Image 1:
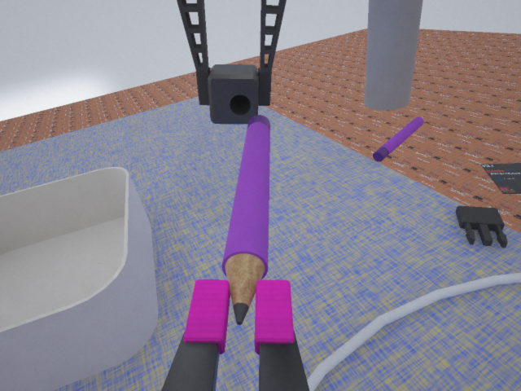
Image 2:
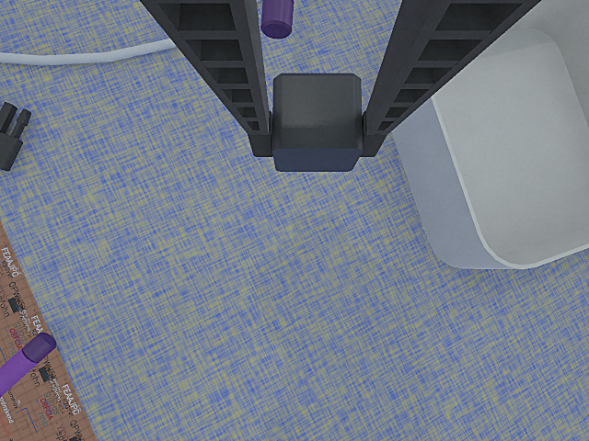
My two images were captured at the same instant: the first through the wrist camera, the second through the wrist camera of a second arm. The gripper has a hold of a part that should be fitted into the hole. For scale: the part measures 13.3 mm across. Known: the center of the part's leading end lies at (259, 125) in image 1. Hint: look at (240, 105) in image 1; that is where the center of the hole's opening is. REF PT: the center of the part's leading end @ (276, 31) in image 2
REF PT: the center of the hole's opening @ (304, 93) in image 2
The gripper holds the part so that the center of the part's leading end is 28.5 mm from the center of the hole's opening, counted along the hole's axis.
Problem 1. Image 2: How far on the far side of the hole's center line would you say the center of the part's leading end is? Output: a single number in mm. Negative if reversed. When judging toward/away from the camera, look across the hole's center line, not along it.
2.2
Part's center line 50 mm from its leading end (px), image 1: (255, 164)
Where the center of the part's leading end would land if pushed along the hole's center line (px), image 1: (258, 108)
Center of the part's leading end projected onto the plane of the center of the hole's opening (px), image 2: (275, 95)
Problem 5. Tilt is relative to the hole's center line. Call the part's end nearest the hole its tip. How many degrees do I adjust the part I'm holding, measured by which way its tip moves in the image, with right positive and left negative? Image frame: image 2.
4°
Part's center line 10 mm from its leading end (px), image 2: (277, 9)
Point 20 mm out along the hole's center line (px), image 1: (239, 116)
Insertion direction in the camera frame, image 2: [0.00, 0.99, -0.13]
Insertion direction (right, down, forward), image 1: [-0.03, -0.57, 0.82]
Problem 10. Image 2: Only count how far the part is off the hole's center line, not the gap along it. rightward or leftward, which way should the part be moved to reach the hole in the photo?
rightward
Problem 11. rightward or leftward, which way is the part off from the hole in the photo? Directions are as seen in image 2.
leftward
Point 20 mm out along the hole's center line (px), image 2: (304, 47)
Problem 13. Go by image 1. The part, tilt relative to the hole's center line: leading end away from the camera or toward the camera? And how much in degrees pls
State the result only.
Away, 2 degrees
